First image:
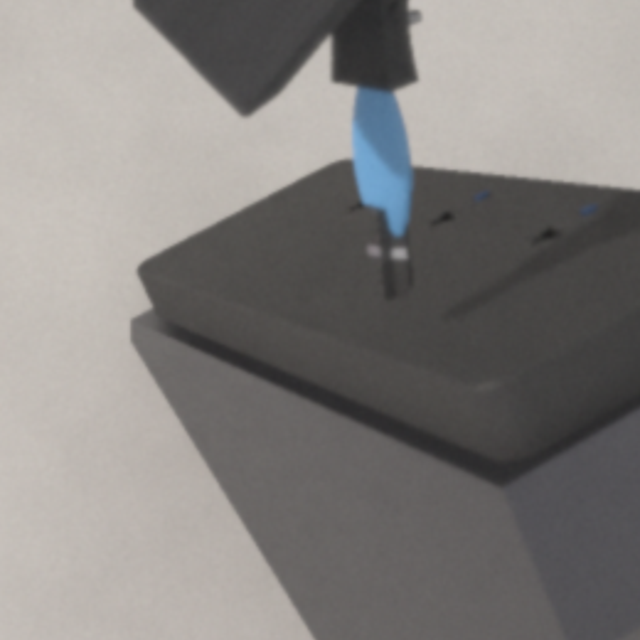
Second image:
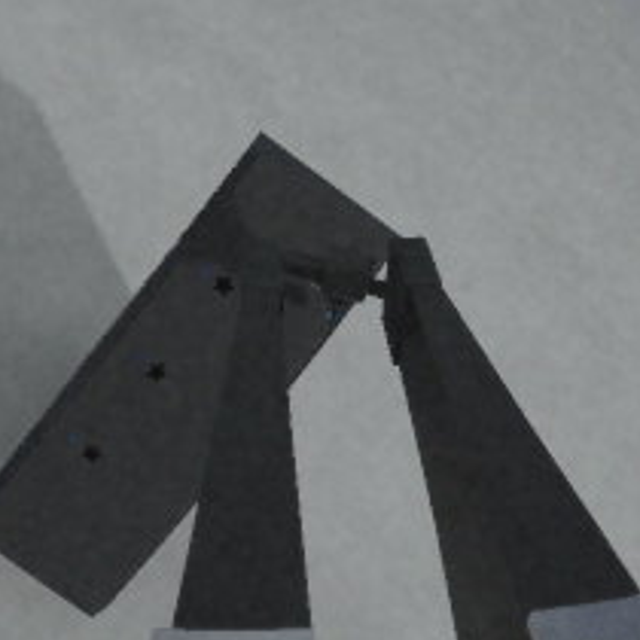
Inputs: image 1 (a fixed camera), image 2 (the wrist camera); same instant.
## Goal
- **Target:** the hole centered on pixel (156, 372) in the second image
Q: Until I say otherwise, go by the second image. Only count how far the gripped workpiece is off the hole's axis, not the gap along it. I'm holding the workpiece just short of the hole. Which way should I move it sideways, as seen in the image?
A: Left.

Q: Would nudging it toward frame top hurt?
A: Yes

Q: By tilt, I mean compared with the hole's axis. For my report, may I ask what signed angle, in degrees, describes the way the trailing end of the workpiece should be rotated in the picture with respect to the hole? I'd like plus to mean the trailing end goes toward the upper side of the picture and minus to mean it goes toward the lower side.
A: -18°

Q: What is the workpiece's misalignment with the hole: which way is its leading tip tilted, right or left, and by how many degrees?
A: Right, 2 degrees

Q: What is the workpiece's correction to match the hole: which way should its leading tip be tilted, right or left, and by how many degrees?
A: Left, 2 degrees
